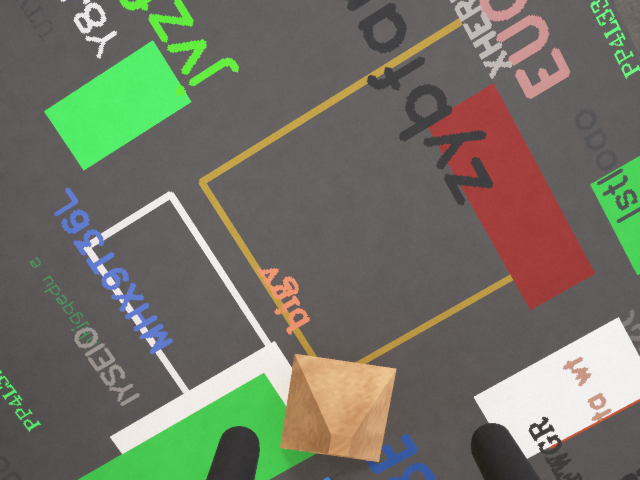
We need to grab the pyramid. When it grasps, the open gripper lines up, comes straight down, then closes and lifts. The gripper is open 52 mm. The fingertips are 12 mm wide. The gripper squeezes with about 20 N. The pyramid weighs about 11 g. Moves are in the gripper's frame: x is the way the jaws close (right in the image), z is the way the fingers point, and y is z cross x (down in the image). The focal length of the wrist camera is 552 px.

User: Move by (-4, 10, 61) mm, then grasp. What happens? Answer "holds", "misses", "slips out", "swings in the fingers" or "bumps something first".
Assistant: misses
